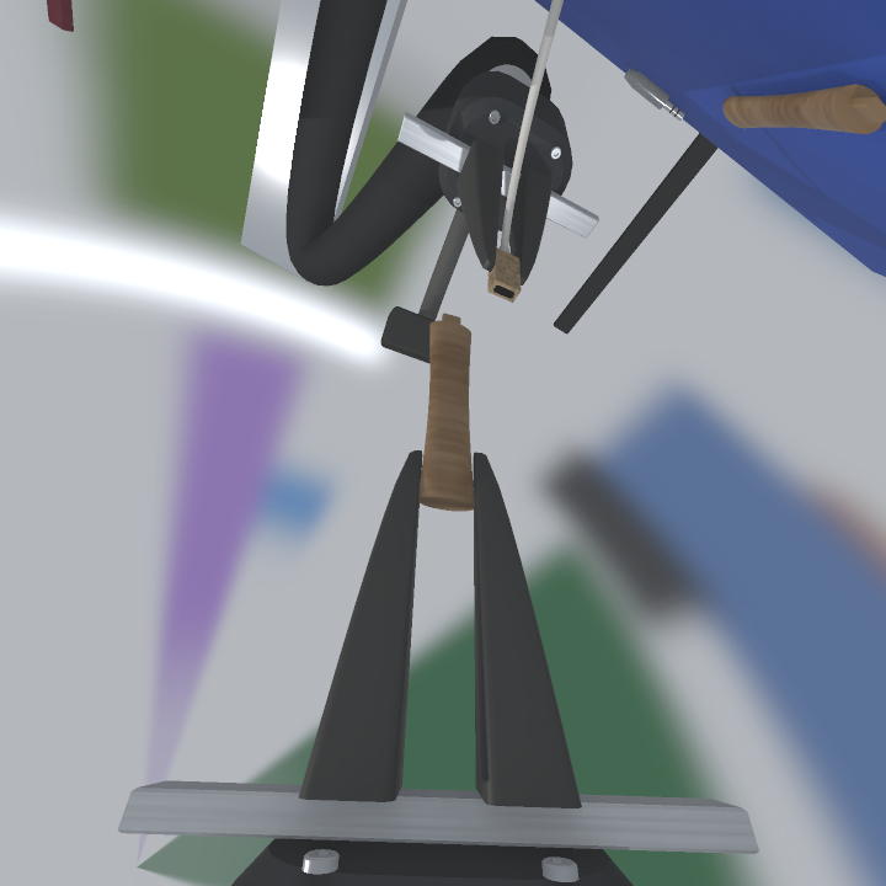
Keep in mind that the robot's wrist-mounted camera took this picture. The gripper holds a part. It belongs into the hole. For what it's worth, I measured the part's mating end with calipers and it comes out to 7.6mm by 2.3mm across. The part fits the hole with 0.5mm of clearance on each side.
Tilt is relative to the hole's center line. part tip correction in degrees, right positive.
3
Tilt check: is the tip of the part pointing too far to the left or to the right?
left
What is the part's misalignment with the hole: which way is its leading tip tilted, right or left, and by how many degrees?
Left, 3 degrees
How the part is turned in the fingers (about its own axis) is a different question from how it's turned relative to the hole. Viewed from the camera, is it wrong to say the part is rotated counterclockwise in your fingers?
Yes
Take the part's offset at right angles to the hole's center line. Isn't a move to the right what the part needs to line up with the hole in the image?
Yes
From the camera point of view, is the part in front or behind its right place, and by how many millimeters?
Behind, 6 mm
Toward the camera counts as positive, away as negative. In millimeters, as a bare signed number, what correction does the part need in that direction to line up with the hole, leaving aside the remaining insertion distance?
6
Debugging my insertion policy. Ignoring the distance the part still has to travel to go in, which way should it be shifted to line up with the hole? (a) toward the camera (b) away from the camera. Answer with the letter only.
a
